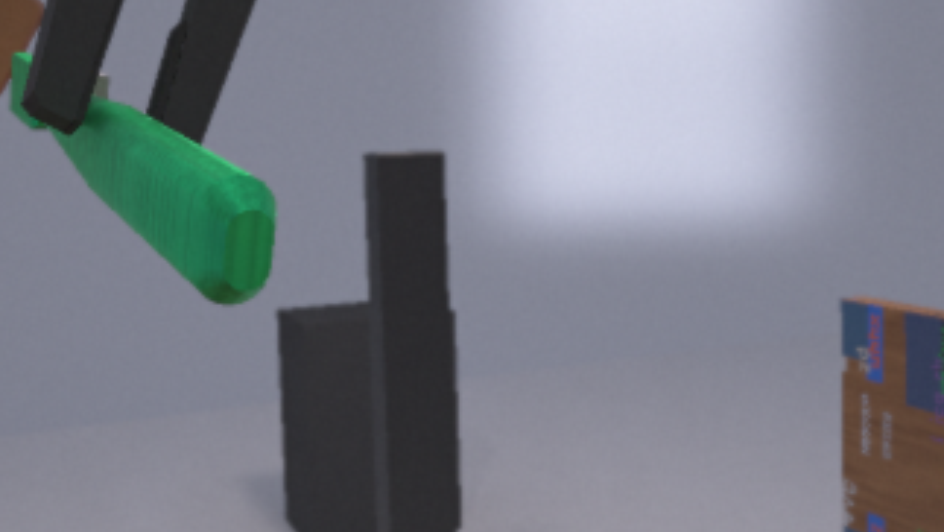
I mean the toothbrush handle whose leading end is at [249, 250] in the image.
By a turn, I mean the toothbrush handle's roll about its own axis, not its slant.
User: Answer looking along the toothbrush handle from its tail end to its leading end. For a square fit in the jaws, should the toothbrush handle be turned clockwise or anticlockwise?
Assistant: anticlockwise
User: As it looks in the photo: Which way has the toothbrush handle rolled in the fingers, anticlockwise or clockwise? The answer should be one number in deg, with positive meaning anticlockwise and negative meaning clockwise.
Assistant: 24
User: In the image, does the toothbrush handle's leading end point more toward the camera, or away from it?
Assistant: toward
